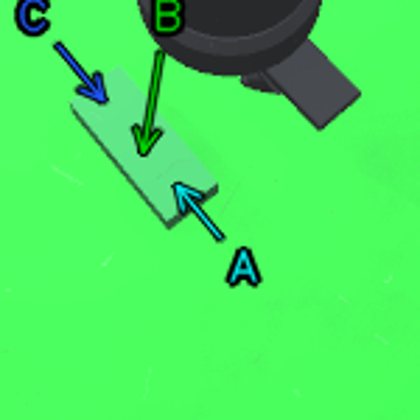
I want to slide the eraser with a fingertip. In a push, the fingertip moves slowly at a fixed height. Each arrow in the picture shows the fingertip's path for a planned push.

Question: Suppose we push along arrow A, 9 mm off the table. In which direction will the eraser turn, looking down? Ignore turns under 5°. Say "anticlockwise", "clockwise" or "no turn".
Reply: no turn
